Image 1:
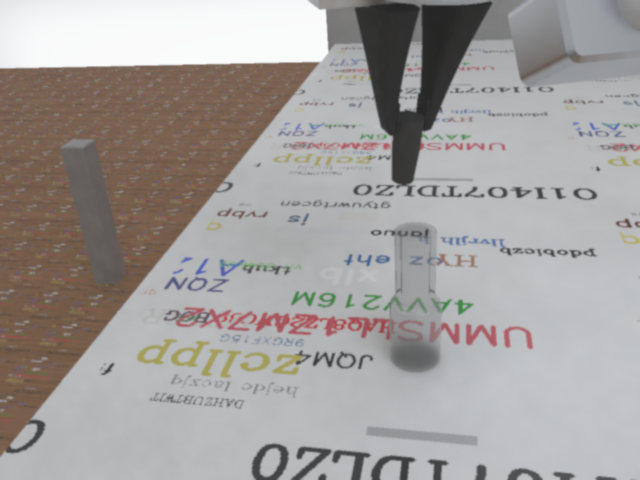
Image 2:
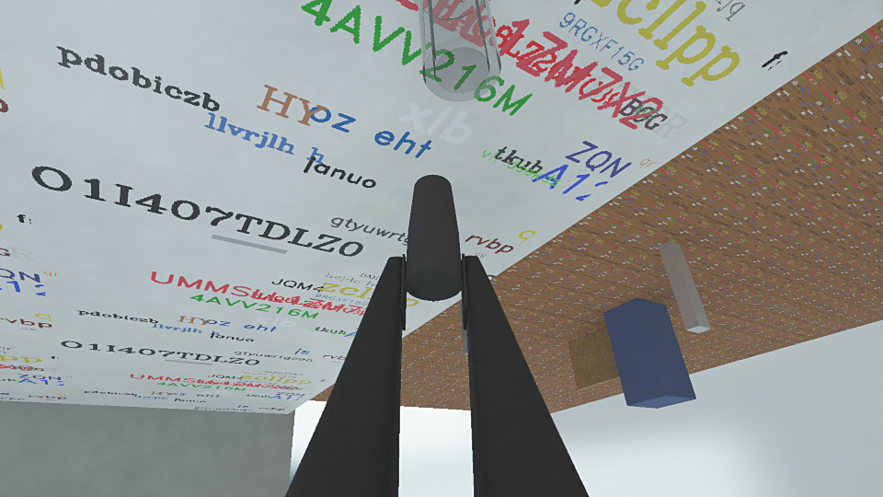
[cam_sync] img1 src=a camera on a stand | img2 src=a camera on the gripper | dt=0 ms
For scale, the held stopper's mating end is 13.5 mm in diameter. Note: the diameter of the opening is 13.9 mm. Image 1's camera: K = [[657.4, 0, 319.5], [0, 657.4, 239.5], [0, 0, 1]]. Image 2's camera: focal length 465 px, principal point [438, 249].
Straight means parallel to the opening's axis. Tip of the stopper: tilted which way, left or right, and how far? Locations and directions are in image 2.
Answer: 2° to the right
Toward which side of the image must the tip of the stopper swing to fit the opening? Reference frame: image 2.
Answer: Left
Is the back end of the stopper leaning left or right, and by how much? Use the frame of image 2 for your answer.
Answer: Left, 2°
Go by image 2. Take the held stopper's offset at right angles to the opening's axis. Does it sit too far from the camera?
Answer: Yes.
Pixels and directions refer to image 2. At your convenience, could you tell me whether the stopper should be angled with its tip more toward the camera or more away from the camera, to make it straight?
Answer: Toward
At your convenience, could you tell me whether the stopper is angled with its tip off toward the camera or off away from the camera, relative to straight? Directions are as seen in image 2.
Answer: Away
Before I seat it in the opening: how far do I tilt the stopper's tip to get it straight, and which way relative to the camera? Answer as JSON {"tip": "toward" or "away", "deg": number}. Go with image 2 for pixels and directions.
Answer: {"tip": "toward", "deg": 8}
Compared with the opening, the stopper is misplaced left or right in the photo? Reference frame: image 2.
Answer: Left
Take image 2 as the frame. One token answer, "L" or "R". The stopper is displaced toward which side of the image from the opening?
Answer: L
